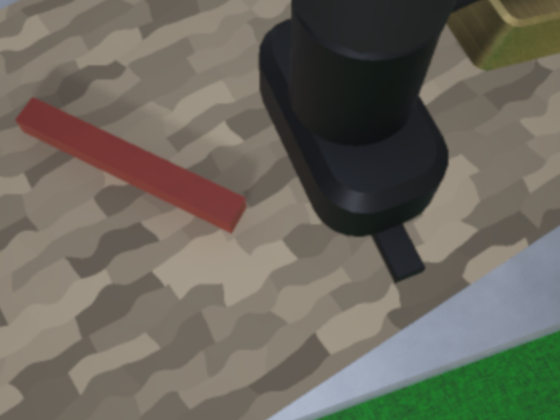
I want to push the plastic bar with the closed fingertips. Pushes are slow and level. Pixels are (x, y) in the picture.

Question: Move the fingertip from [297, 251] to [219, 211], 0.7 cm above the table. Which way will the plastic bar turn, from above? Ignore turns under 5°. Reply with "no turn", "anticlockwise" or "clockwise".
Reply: no turn
